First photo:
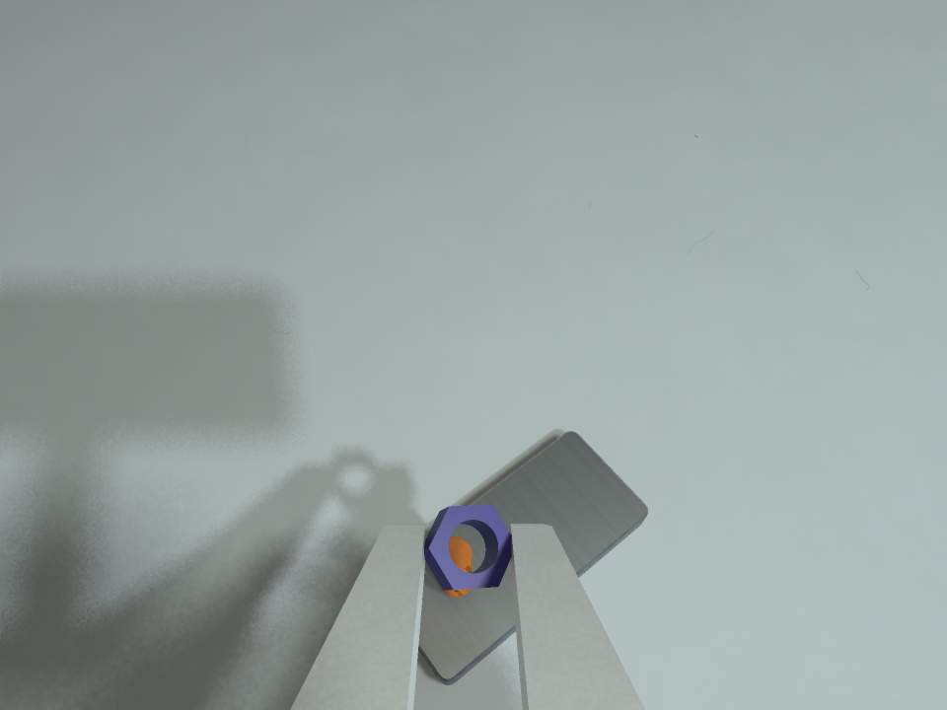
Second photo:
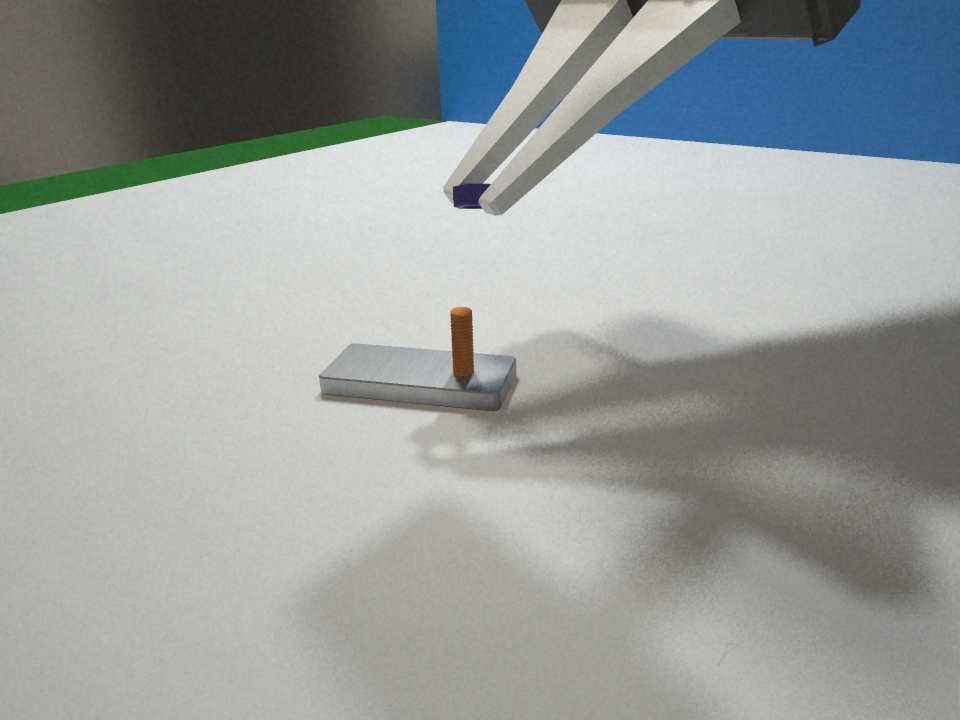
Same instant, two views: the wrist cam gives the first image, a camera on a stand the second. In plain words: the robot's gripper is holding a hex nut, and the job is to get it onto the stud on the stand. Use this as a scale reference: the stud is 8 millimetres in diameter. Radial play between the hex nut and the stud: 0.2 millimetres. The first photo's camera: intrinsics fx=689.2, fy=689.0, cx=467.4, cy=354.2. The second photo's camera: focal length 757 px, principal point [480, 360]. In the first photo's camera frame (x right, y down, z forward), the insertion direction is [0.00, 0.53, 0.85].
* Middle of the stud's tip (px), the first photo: [454, 553]
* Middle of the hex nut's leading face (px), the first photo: [462, 549]
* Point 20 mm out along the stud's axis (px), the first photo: [452, 524]
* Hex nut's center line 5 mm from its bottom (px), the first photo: [470, 547]
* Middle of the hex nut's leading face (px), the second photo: [475, 206]
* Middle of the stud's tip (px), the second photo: [461, 310]
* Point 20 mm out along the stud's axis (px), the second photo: [458, 255]
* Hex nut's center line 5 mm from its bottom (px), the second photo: [474, 191]
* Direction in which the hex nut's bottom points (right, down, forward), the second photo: [0.04, 1.00, 0.09]
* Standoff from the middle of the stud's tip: 34 mm
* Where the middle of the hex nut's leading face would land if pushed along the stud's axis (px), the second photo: [478, 302]
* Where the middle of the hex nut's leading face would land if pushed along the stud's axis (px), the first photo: [463, 597]
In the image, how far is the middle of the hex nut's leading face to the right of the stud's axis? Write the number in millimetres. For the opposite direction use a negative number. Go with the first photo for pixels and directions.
2
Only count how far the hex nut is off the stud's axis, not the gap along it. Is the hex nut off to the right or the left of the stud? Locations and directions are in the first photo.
It's off to the right.
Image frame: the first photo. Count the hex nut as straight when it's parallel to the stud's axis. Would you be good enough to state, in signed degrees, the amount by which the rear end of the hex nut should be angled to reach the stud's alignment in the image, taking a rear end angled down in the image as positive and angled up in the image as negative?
-12°
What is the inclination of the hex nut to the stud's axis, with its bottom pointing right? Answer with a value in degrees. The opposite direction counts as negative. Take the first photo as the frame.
-16
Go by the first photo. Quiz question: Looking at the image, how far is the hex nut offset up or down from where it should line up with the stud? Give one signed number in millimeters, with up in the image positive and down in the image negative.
-9 mm
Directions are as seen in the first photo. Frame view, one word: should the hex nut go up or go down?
up
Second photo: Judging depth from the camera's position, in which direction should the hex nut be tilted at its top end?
Toward the camera's position
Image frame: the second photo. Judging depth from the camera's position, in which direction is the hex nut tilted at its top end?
Away from the camera's position
